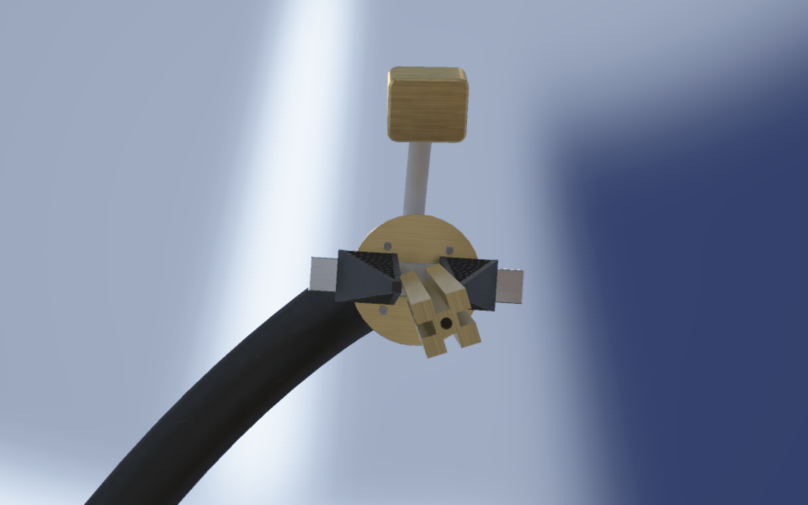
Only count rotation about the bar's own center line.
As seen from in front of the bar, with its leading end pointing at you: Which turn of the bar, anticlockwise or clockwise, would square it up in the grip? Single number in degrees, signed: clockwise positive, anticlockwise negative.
+21

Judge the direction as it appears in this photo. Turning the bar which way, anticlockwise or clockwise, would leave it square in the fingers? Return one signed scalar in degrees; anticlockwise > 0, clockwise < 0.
-21

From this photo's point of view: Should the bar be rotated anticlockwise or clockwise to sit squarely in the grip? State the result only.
Clockwise

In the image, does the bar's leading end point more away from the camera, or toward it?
Toward

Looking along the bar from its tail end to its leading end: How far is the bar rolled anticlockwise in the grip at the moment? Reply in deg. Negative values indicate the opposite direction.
-21
